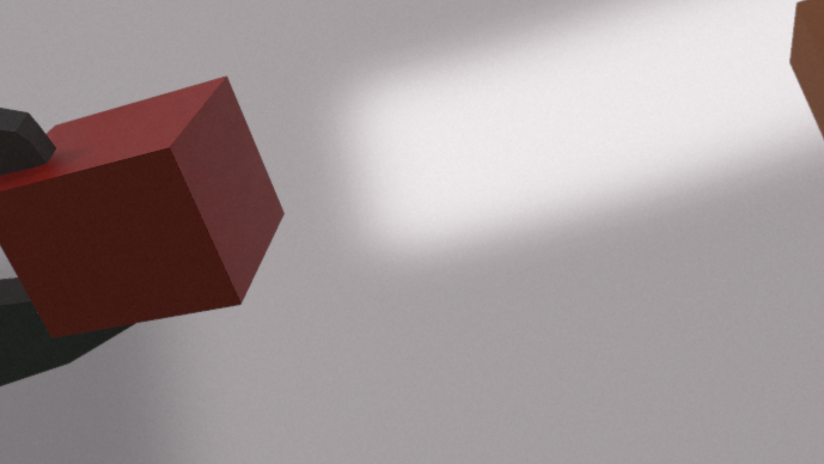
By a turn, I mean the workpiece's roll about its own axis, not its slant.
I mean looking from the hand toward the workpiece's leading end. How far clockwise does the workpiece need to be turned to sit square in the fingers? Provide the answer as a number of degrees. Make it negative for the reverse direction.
14
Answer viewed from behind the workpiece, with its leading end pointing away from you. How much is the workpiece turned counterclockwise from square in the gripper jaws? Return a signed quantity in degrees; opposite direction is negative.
14
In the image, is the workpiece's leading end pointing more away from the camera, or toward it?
toward
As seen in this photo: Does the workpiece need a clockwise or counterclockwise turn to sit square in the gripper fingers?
counterclockwise
